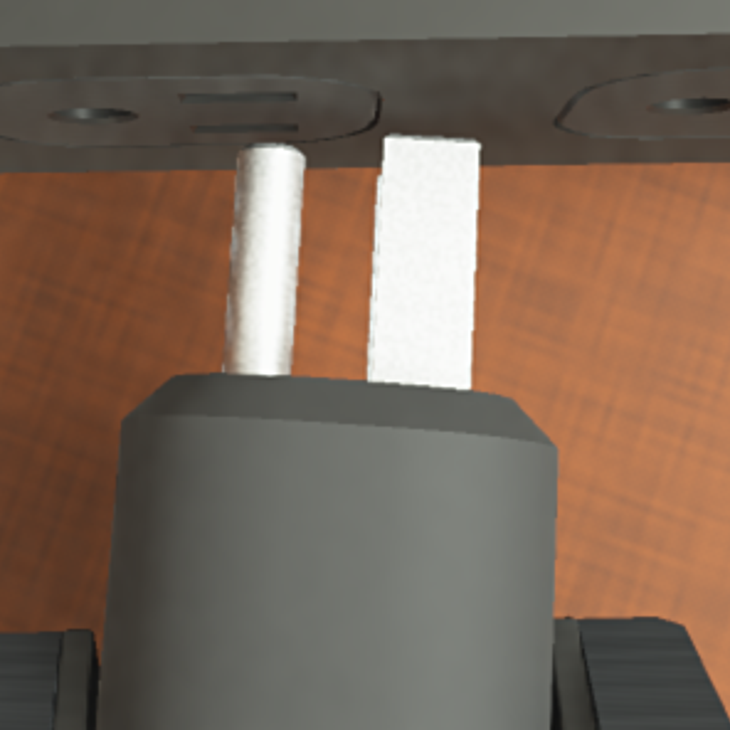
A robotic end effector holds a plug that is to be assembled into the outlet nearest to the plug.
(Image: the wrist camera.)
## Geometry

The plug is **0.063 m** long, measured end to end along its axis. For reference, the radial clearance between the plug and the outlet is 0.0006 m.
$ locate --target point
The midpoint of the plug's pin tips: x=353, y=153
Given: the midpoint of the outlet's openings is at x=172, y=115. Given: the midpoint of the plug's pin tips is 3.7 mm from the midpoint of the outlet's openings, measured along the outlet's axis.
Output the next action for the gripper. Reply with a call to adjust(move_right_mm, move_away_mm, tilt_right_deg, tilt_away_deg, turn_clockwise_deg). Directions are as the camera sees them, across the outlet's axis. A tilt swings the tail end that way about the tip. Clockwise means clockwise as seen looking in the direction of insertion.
adjust(-13.1, 4.0, 4, 3, 0)
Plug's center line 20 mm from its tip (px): x=337, y=436
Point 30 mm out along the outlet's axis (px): x=173, y=529
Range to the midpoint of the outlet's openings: 13.2 cm
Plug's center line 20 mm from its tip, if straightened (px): x=359, y=438
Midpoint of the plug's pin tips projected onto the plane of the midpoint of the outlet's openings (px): x=352, y=103
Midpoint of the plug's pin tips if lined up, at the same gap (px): x=172, y=164
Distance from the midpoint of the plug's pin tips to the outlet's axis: 13.7 mm
